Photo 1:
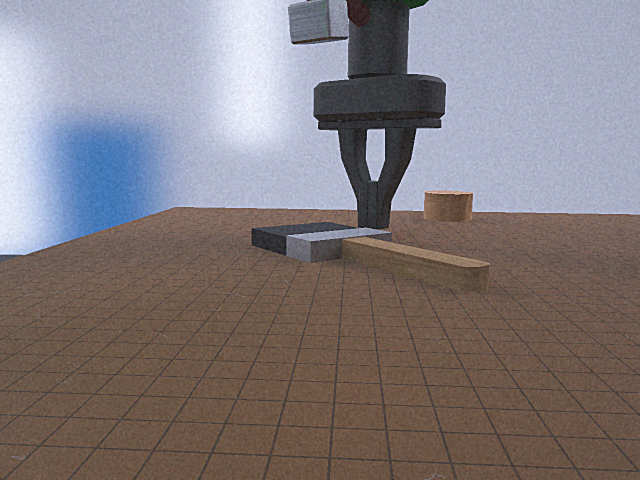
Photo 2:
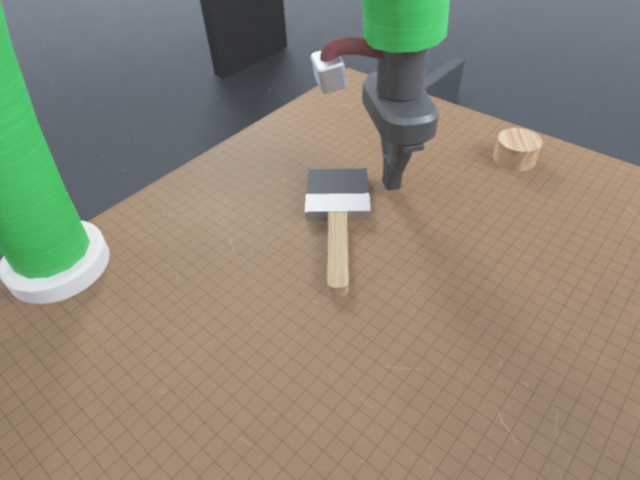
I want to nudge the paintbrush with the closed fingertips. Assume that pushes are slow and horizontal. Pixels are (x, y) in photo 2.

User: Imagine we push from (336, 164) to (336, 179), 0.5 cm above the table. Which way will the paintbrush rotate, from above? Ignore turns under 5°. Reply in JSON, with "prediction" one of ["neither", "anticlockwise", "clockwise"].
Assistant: {"prediction": "neither"}

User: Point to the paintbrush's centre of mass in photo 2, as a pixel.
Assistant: (337, 210)
